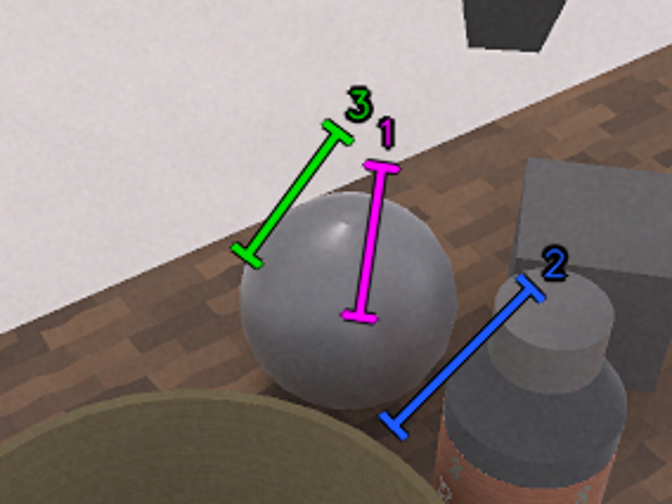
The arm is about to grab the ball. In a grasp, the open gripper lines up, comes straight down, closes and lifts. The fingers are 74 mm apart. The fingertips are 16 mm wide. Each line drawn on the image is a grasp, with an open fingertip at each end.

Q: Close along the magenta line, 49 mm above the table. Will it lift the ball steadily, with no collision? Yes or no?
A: No
